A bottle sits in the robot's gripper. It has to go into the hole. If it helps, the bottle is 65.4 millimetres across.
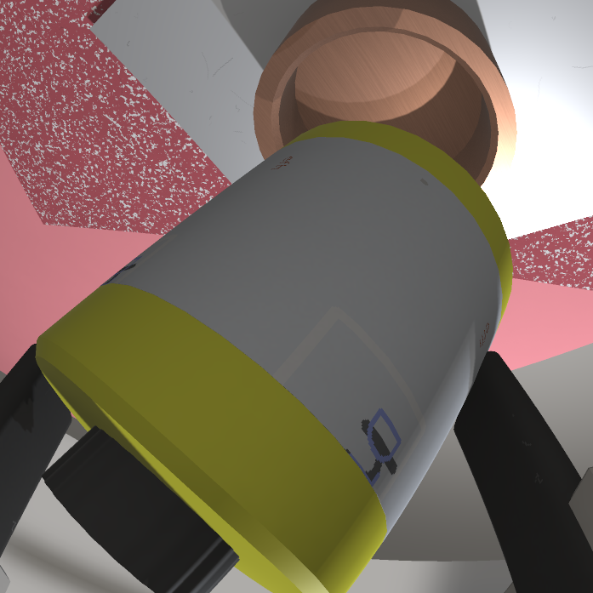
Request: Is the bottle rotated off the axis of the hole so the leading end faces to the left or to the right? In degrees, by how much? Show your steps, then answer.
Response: Leading end at (381, 247)
50 mm back along its center line: (252, 401)
If it were straight, that would be at (344, 446)
The difference has a component of 100.3 px to the left
At about 5.59 px/mm, that's 100.3 / 5.59 = 17.9 mm
Its tail end leans asin(17.9 / 50) = 21° that way, so its leading end points to the right
Answer: 21 degrees right
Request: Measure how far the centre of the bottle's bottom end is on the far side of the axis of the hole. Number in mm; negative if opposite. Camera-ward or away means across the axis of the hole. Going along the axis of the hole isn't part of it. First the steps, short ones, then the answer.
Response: Leading end at (381, 247), hole at (383, 138)
Gap along the axis ≈ 44.0 mm
Pushed straight in, it lands at (392, 150)
Its miss has a component of 10.4 px further from the camera
Scale that way ≈ 2.75 px/mm
Offset = 10.4 / 2.75 = 3.8 mm
Answer: 3.8
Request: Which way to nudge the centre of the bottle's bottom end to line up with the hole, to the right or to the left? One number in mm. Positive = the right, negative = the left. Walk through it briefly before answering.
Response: Leading end at (381, 247), hole at (383, 138)
Gap along the axis ≈ 44.0 mm
Pushed straight in, it lands at (392, 150)
Its miss has a component of 10.6 px to the right
Scale that way ≈ 3.23 px/mm
Offset = 10.6 / 3.23 = 3.3 mm
Answer: -3.3
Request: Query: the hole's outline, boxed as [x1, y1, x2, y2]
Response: [277, 34, 491, 221]
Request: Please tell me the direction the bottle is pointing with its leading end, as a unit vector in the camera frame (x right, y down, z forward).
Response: [0.65, -0.60, 0.46]
